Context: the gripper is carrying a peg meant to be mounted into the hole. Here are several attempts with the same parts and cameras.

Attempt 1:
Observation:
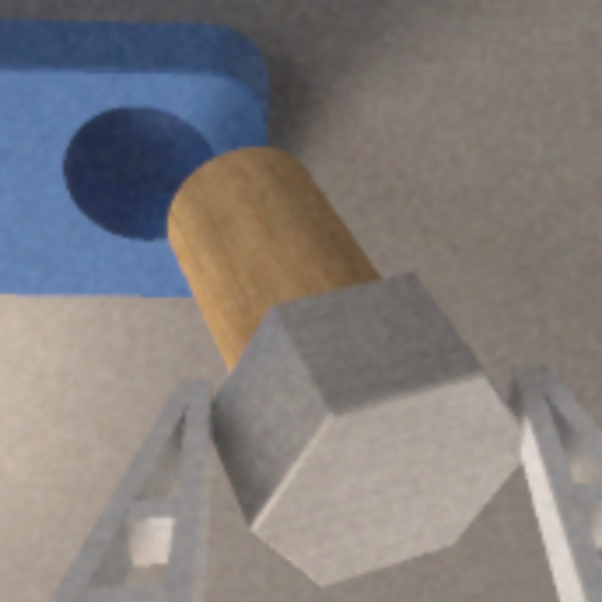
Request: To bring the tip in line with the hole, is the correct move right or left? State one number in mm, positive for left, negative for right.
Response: 17.2

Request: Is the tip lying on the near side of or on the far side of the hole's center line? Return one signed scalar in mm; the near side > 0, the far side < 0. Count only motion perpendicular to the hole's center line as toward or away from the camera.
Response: -0.7

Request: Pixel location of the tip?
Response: (243, 215)

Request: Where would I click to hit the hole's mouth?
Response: (142, 176)

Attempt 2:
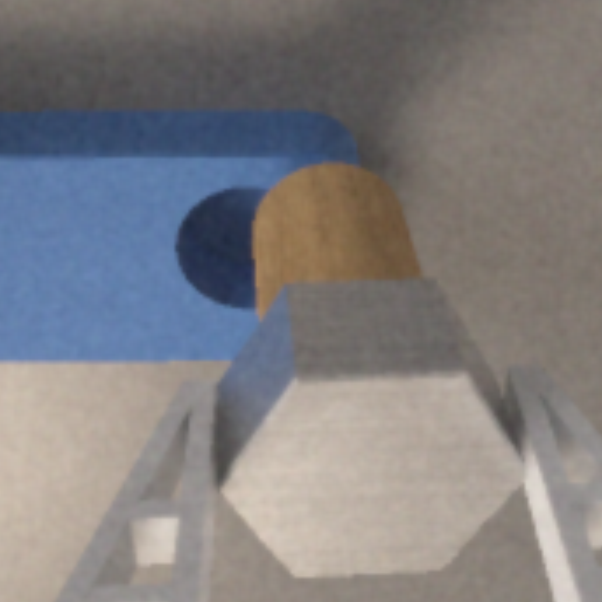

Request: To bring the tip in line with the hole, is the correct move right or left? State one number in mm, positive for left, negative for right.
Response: 14.3

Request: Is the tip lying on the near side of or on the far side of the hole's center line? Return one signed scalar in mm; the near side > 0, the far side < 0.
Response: 9.2

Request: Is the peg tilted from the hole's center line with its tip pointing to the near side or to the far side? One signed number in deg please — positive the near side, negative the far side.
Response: 0

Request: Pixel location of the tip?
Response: (329, 231)

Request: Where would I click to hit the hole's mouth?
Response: (247, 250)

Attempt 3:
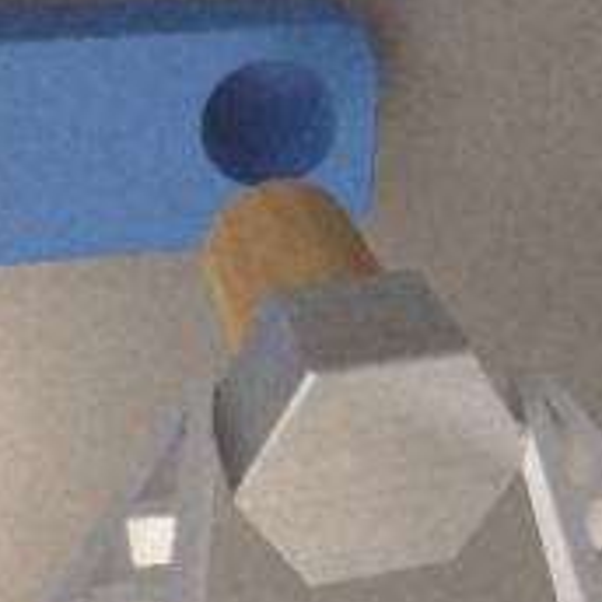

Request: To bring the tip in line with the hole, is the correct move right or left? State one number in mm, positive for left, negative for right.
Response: -5.2

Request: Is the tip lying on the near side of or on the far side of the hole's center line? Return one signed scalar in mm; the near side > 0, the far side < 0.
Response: -8.2

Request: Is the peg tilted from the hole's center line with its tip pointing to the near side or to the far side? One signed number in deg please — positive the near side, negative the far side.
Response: -2

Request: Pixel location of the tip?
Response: (279, 249)

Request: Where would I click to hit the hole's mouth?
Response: (269, 126)

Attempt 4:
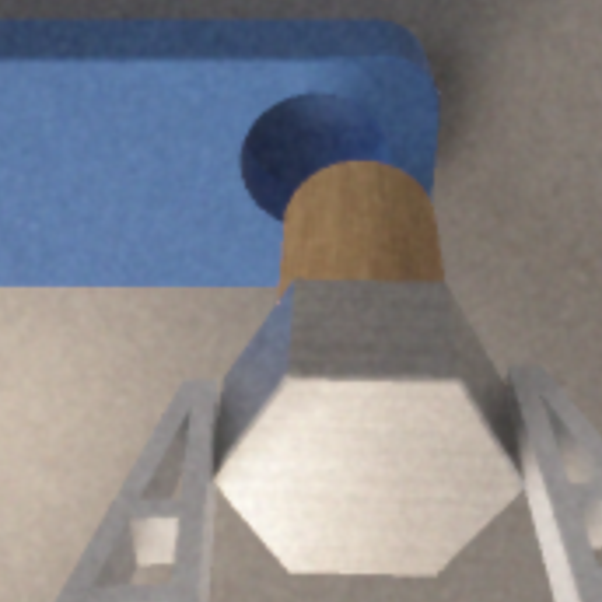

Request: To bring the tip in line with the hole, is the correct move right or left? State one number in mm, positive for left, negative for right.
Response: 6.5

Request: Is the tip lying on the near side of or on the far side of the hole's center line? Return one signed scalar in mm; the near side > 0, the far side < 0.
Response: -7.7

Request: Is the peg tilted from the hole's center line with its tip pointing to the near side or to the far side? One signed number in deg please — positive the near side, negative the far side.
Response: 0

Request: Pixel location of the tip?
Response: (359, 228)

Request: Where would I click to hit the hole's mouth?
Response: (315, 163)

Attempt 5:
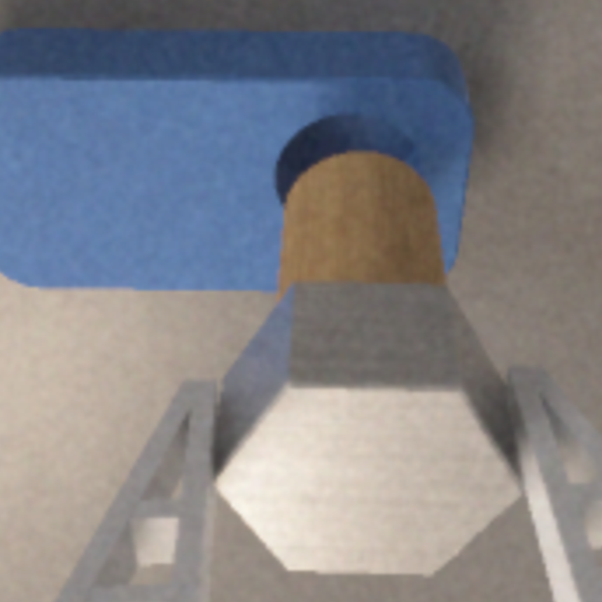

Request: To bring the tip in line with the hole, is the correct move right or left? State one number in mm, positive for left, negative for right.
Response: 1.6

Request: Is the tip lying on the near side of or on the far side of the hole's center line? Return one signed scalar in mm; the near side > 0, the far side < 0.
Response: -1.1

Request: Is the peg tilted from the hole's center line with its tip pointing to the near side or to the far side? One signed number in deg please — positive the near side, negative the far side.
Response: -2

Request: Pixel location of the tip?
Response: (360, 219)

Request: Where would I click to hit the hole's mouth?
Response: (348, 179)

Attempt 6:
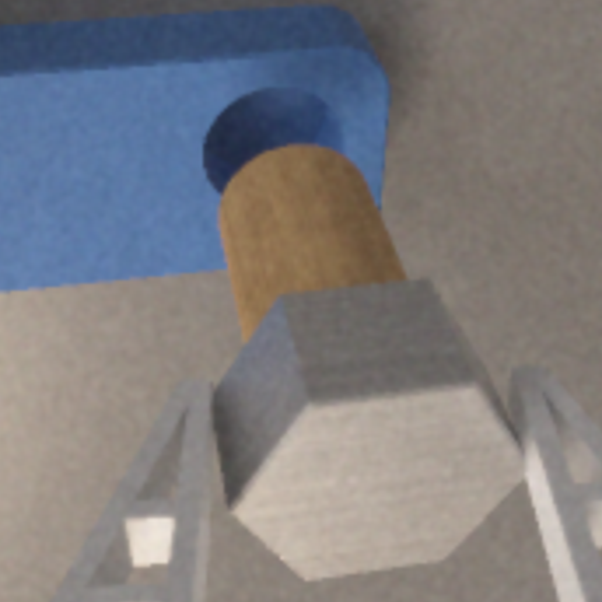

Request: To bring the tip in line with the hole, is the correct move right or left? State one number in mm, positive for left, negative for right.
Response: 0.2

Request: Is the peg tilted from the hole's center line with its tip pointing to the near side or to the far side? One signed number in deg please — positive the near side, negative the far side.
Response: 0

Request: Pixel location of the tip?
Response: (294, 211)

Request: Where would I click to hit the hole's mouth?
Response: (274, 152)
